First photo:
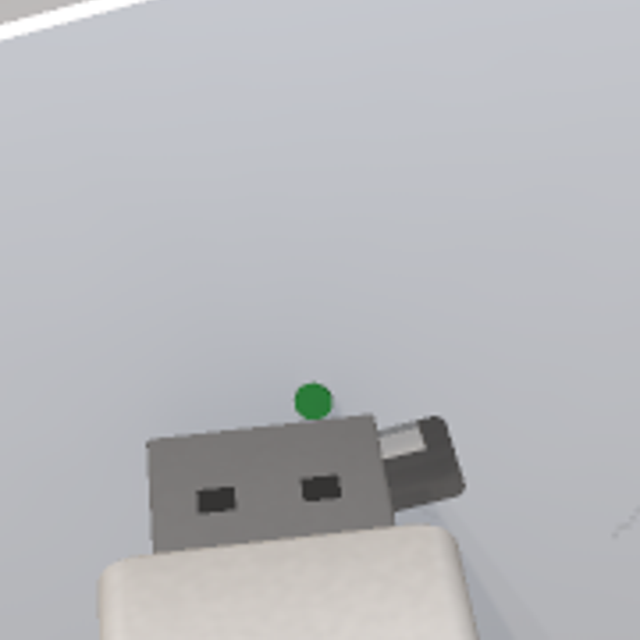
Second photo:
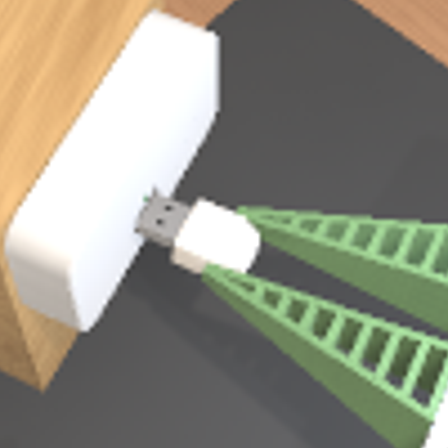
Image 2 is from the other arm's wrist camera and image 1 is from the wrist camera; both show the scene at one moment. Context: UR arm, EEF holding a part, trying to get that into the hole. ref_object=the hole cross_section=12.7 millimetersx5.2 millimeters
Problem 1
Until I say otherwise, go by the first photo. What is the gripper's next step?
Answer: Swing the part's rear end 2.1° left and 2.2° to the near side, pivoting on its tip. Roll it 10.6° counterclockwise, as seen from its rear end. Shift the part 4 mm right and 3 mm to the far side. Then push it straight in.
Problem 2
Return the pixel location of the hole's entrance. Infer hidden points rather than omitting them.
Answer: (340, 483)
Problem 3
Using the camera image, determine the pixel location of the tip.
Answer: (263, 459)
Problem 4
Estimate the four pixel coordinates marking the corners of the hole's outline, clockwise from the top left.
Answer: (212, 472), (443, 413), (468, 494), (239, 551)
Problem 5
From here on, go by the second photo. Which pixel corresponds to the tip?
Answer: (145, 211)
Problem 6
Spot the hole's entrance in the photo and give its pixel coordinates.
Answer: (146, 206)
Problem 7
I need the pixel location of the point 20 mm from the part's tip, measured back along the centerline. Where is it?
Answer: (211, 241)
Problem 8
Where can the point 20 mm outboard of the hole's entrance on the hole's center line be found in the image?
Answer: (212, 235)
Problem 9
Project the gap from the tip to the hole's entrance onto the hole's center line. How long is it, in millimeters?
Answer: 1 mm
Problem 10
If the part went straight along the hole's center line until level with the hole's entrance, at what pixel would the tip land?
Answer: (140, 209)
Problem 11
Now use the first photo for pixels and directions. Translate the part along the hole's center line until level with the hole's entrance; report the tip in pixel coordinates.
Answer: (262, 443)
